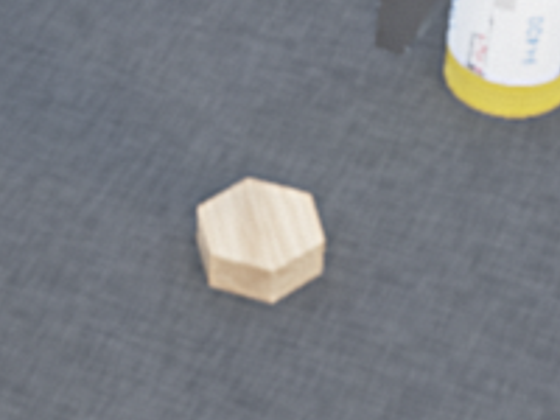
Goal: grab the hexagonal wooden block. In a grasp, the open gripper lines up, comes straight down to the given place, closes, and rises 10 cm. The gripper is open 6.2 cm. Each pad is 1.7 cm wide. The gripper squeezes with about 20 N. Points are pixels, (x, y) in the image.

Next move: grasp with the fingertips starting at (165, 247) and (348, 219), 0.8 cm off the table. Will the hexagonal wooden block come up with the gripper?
Yes
